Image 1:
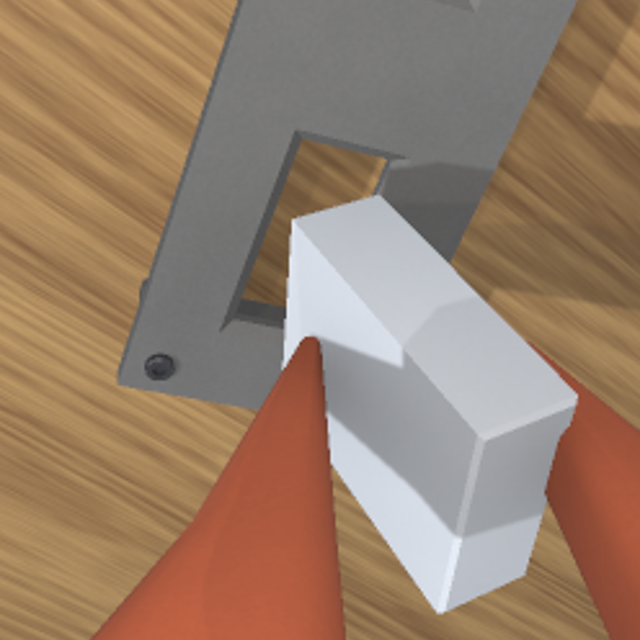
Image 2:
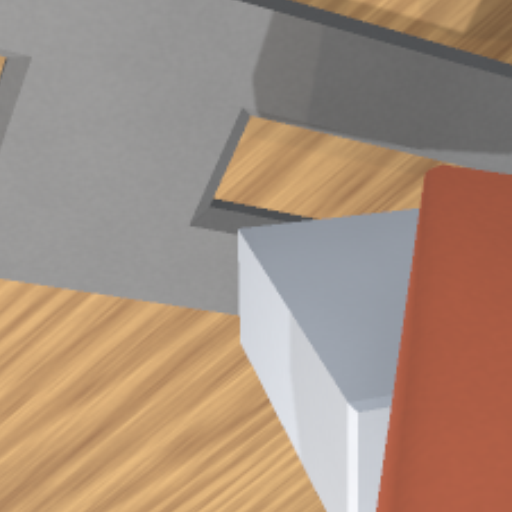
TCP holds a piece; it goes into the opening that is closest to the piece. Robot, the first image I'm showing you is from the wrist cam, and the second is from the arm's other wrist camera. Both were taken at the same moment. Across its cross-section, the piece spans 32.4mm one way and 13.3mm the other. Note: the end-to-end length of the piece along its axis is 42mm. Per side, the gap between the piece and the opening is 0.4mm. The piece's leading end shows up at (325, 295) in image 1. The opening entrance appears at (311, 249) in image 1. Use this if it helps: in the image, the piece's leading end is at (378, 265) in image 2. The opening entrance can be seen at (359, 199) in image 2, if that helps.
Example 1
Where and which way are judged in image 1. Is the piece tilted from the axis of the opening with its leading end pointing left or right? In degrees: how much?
left, 18.2°
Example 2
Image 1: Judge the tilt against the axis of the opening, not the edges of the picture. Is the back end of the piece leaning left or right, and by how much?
Right, 18.2°
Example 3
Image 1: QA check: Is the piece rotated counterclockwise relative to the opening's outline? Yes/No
Yes
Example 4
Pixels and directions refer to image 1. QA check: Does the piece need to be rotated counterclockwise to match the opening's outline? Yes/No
No
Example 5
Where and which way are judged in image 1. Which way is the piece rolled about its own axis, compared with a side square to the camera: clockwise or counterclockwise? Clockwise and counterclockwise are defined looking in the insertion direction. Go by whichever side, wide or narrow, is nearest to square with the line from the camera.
clockwise
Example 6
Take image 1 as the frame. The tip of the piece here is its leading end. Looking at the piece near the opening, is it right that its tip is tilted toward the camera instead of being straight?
Yes
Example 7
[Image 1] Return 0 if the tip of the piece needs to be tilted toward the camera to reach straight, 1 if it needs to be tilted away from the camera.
1
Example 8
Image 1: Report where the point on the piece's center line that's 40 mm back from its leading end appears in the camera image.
(496, 502)
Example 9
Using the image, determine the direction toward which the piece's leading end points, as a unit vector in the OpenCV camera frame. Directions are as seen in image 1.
[-0.45, -0.56, 0.70]
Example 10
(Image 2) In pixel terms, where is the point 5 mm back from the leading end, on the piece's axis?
(392, 281)
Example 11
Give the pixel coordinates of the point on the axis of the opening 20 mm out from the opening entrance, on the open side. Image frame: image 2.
(391, 313)
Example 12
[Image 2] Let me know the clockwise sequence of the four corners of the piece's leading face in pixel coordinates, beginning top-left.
(242, 231), (502, 201), (499, 295), (244, 333)
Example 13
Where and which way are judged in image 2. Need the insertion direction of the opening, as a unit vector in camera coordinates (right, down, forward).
[-0.27, -0.56, 0.78]
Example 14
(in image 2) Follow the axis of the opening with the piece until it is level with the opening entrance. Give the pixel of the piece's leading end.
(359, 198)
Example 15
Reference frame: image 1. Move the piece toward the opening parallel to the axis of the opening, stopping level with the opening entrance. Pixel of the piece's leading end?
(312, 249)
